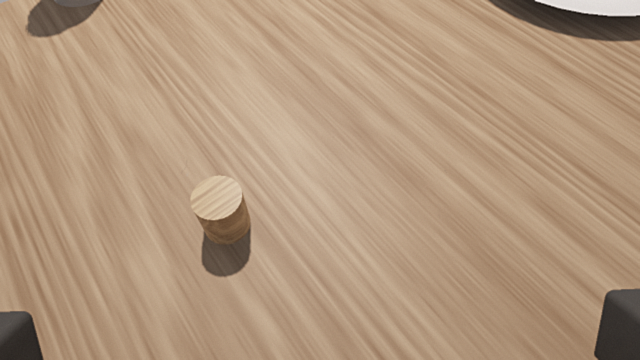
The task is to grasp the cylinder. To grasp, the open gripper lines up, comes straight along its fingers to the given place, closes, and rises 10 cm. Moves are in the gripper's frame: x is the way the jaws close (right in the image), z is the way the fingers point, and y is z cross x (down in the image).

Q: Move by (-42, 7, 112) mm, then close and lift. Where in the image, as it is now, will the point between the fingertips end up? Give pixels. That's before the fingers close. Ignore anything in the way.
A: (224, 191)

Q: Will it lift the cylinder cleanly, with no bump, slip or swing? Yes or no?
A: Yes

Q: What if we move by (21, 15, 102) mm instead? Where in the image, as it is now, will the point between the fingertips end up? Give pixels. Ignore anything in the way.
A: (364, 210)

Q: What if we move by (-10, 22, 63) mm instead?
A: (290, 273)

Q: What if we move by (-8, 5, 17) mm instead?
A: (285, 306)

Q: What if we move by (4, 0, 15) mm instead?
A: (336, 290)
